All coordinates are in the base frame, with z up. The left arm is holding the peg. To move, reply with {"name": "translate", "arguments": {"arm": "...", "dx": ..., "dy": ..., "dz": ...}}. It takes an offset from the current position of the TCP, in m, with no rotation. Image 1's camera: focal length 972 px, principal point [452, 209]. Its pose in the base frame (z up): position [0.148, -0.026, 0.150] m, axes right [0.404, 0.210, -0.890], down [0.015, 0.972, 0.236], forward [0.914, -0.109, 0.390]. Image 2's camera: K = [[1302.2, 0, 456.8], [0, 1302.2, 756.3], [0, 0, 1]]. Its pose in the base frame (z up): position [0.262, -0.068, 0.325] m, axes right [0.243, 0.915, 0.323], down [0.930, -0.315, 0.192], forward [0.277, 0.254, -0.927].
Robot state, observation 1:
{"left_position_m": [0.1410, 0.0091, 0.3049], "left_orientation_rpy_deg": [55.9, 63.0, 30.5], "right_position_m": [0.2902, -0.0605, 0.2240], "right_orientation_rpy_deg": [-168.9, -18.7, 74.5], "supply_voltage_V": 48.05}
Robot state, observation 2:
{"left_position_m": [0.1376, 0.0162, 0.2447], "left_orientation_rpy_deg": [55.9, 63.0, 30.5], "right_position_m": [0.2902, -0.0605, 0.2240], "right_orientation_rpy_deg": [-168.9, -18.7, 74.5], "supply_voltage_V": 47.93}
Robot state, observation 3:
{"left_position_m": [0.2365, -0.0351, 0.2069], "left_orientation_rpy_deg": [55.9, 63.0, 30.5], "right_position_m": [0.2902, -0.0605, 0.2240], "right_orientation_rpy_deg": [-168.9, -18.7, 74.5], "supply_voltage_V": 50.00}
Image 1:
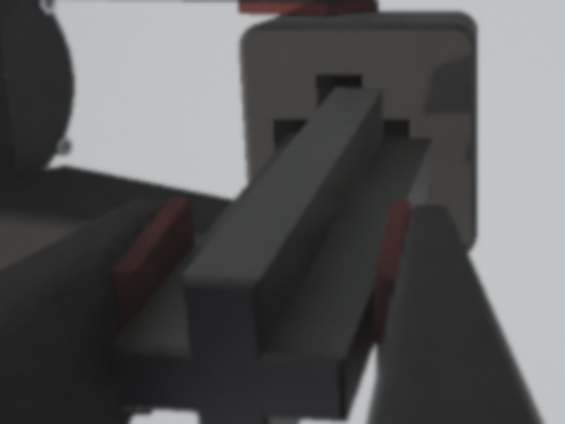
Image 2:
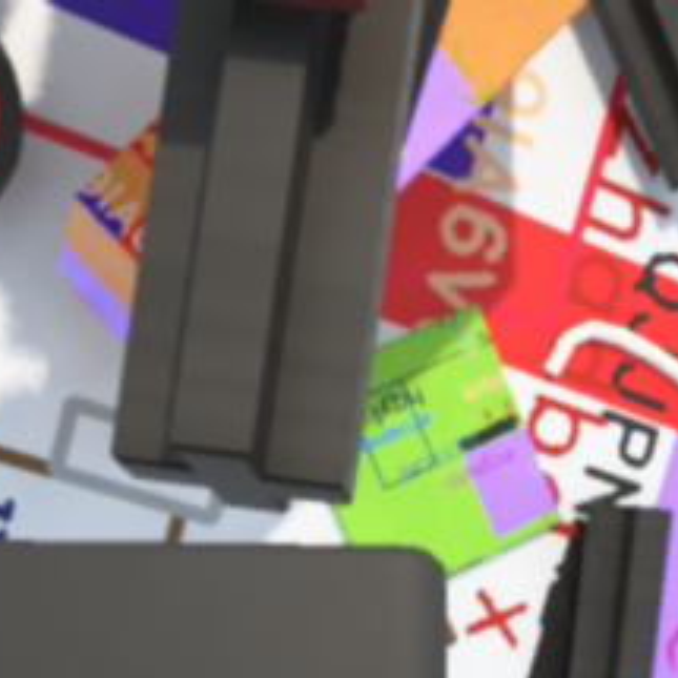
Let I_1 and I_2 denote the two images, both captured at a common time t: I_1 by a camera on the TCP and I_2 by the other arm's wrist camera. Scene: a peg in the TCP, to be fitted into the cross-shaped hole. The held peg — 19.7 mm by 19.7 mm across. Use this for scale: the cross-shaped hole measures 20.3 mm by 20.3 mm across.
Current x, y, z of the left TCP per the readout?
[0.2365, -0.0351, 0.2069]
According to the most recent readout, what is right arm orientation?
[-168.9, -18.7, 74.5]
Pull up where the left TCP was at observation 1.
[0.1410, 0.0091, 0.3049]
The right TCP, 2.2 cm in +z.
{"name": "translate", "arguments": {"arm": "right", "dx": 0.0000, "dy": 0.0000, "dz": 0.0220}}
